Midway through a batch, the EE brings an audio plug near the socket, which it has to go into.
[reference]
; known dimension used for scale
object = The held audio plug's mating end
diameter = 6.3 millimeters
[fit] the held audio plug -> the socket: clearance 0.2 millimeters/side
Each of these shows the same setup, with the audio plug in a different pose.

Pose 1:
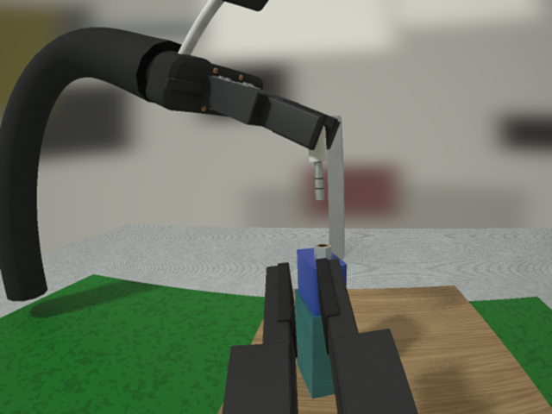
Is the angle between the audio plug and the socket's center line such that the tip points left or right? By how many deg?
right, 1°

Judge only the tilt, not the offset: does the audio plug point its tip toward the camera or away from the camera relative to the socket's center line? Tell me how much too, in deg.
away, 3°

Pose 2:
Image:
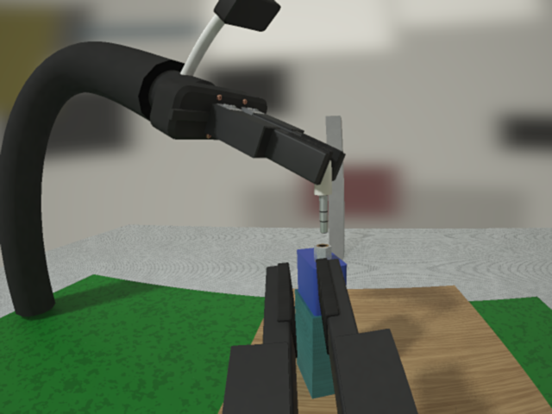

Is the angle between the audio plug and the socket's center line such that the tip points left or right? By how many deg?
0°

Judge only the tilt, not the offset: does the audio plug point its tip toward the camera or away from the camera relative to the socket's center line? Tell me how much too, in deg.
0°

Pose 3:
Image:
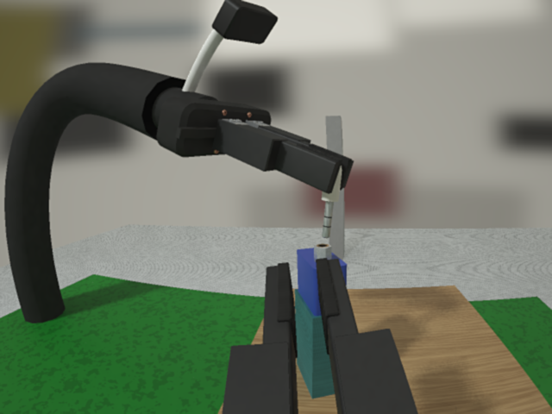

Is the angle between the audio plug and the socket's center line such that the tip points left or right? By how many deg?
left, 7°

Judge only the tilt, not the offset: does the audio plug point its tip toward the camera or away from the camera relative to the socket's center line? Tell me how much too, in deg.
away, 1°

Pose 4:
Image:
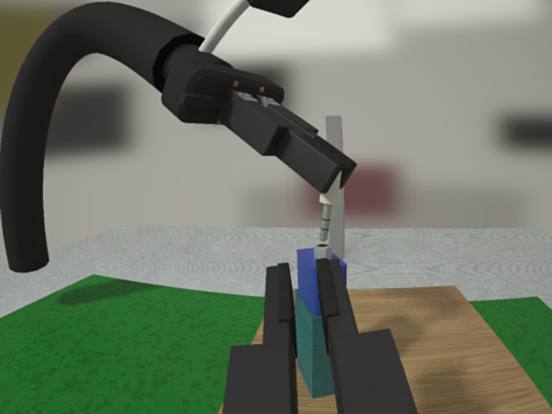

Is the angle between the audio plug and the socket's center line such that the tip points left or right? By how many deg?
left, 8°

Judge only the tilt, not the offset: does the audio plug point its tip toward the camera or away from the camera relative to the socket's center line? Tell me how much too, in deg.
away, 5°

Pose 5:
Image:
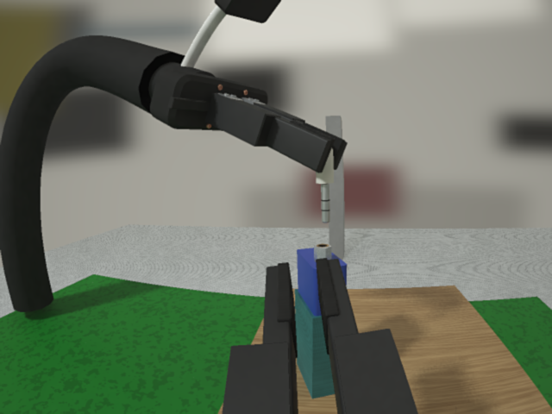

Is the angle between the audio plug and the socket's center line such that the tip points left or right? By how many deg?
0°

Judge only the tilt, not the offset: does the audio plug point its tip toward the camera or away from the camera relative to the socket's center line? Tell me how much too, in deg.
0°
